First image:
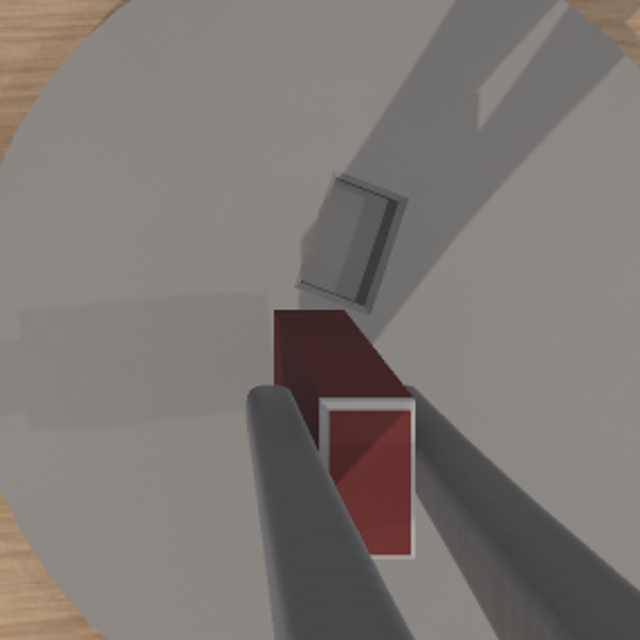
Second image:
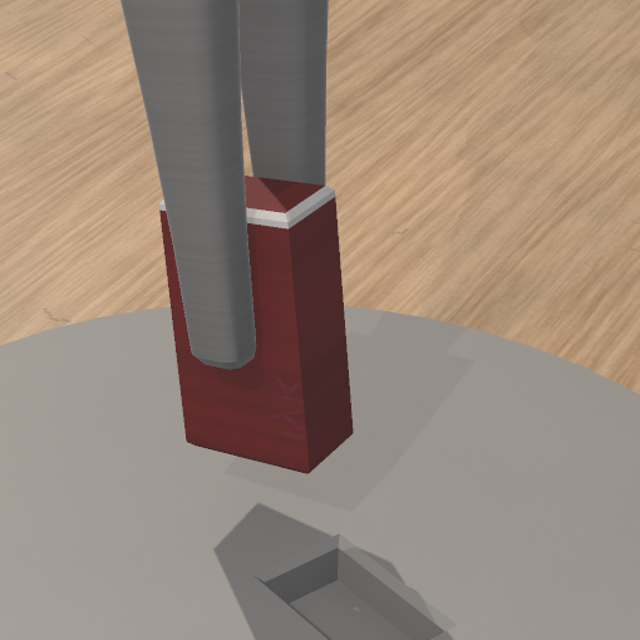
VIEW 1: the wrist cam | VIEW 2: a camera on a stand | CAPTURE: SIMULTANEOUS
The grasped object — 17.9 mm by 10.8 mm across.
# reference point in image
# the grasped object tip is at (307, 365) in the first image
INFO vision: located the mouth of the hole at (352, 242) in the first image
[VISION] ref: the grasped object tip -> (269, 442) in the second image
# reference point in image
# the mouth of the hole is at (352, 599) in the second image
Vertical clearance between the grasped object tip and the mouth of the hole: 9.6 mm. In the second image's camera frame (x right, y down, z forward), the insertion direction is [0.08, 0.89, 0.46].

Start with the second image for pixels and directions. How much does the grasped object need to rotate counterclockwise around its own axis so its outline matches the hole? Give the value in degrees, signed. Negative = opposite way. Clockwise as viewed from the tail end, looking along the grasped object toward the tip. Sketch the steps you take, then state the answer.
Across its tip, its midline runs from (215, 429) to (326, 456)
Matched to the hole, that would run from (230, 420) to (311, 466)
So it's rolled about 21° counterclockwise
Answer: -21

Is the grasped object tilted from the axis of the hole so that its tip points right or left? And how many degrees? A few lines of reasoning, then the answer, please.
Tip at (269, 442)
30 mm back along its center line: (248, 222)
If it were straight, that would be at (268, 232)
The difference has a component of 21.0 px left
At about 8.51 px/mm, that's 21.0 / 8.51 = 2.5 mm
Its tail end leans asin(2.5 / 30) = 5° that way, so its tip points right
Answer: right, 5 degrees

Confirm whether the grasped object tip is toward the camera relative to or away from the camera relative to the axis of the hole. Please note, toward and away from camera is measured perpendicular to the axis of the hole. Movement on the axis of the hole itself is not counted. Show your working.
The second image: tip at (269, 442), hole at (352, 599)
The first image: tip at (307, 365), hole at (352, 242)
Let g be the gap along the axis, d the offset away from the second image's camera, and s the offset to the right in the second image
s ≈ -10.1 mm
In the second image it looks 18.5 mm out along the axis: 0.77 g + 0.64 d + 0.02 s = 18.5
In the first image it looks -0.6 mm out along the axis: 0.31 g - 0.62 d - 0.73 s = -0.6
Solving: g = 9.6 mm, d = 17.7 mm
Answer: away
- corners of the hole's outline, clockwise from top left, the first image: (337, 177), (401, 201), (366, 307), (301, 283)
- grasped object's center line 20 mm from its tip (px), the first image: (339, 425)
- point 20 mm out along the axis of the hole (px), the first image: (394, 257)
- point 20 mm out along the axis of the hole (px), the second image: (355, 460)
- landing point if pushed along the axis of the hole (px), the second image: (269, 504)
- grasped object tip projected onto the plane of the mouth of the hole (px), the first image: (293, 350)

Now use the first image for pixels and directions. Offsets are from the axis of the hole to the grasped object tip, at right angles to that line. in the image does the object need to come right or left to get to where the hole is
right

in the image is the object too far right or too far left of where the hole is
too far left
